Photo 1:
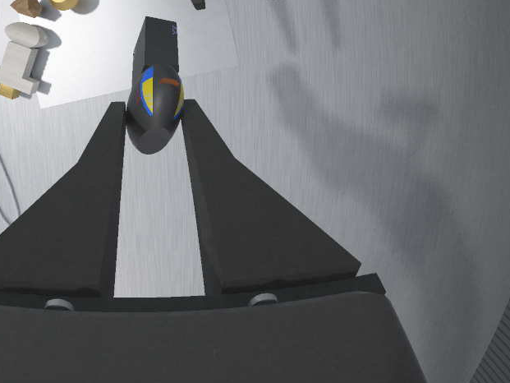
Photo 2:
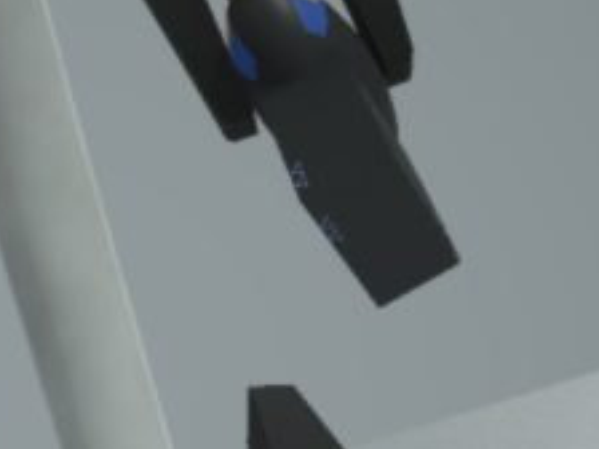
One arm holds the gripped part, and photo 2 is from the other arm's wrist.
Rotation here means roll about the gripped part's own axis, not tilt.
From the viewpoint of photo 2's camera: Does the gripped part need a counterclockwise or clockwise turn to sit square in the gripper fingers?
clockwise
